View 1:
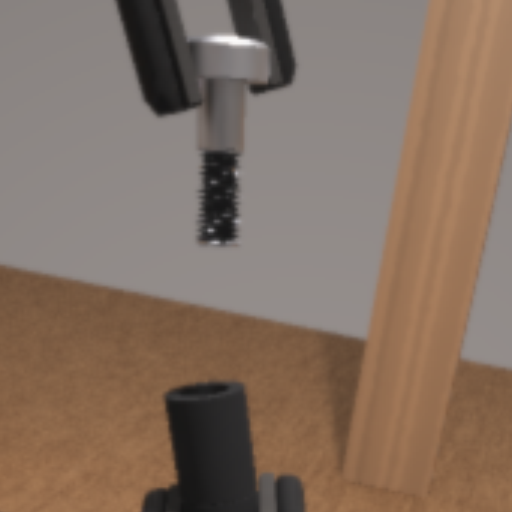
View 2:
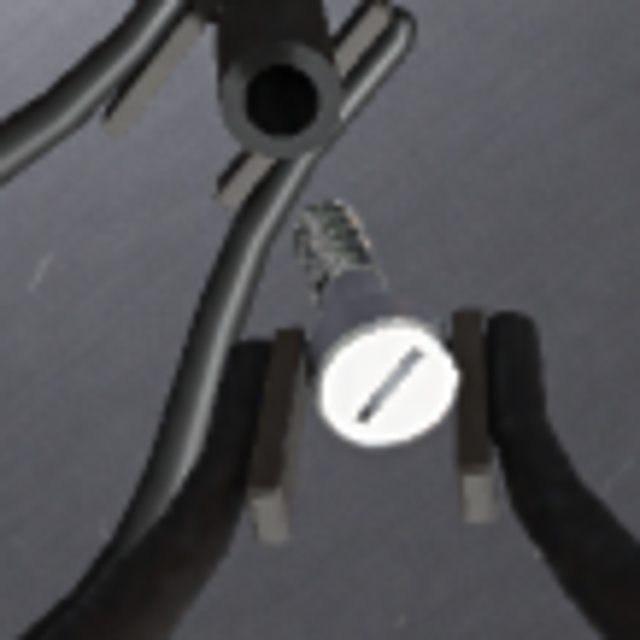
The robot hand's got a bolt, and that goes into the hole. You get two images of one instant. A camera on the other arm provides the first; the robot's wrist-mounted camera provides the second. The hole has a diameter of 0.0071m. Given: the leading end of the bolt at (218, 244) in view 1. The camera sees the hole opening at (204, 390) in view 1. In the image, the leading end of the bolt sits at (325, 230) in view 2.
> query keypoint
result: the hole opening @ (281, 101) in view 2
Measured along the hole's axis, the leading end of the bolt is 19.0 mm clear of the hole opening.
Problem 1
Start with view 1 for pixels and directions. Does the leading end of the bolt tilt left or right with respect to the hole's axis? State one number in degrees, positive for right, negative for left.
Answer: -9

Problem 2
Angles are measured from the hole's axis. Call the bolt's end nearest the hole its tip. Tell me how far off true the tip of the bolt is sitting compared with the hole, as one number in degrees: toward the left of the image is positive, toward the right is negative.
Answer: 9°

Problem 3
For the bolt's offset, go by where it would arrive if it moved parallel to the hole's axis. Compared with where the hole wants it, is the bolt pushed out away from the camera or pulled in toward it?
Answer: Pulled in
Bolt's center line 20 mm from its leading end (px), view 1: (222, 74)
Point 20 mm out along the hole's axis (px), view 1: (183, 239)
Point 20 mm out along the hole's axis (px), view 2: (294, 192)
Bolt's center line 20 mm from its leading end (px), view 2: (378, 360)
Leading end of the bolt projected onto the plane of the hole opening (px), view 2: (311, 142)
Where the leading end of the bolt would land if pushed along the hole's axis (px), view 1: (236, 389)

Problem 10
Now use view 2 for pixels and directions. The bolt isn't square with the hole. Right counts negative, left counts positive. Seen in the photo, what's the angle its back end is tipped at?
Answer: -7°

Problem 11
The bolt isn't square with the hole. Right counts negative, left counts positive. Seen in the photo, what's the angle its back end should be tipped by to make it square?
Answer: 7°
